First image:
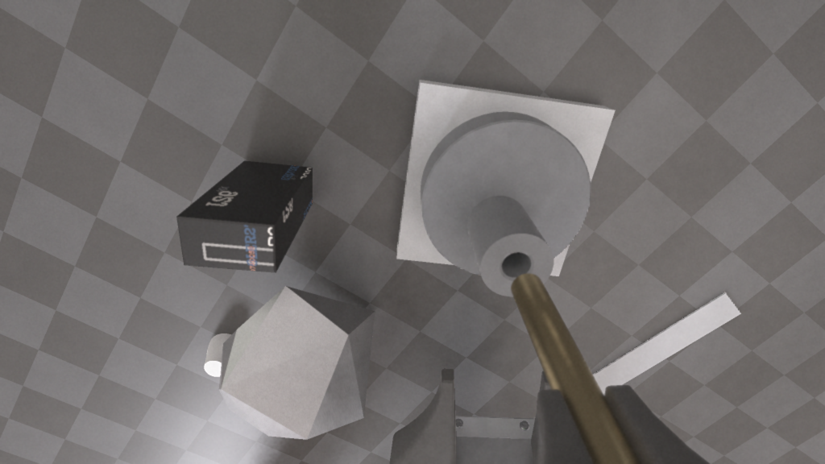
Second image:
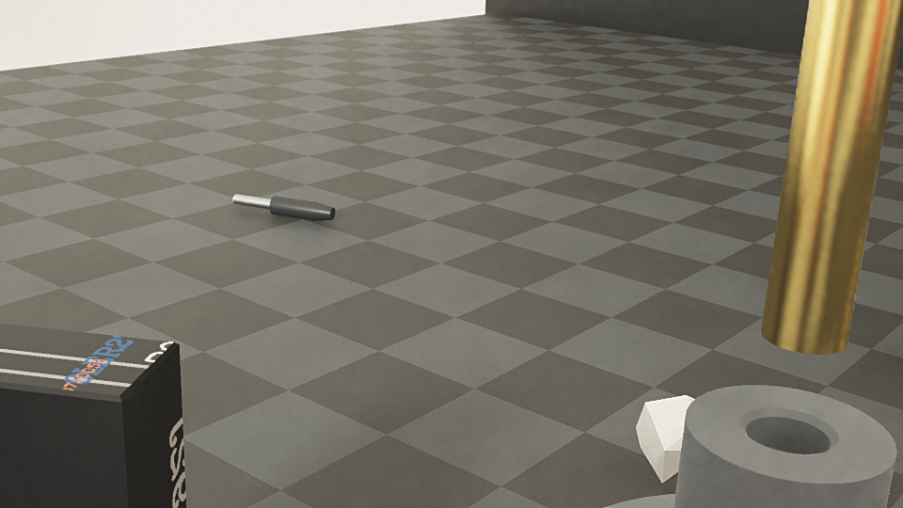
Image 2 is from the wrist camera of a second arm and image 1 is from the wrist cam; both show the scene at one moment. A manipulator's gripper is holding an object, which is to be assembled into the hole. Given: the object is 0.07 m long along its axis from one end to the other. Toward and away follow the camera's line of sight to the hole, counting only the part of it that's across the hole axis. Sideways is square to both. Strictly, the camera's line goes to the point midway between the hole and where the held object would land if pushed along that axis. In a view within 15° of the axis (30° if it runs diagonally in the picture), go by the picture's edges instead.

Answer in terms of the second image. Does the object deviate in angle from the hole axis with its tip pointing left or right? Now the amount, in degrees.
0°
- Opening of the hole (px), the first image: (517, 266)
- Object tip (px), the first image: (526, 286)
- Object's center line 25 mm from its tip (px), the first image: (550, 337)
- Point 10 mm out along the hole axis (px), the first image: (524, 281)
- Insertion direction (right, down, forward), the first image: [-0.02, -0.44, 0.90]
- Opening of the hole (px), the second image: (788, 430)
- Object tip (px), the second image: (803, 337)
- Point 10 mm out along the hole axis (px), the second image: (799, 359)
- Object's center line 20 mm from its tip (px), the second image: (828, 183)
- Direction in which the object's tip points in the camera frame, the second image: [-0.04, 0.94, 0.33]
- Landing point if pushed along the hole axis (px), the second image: (788, 430)
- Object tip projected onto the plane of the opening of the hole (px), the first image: (517, 266)
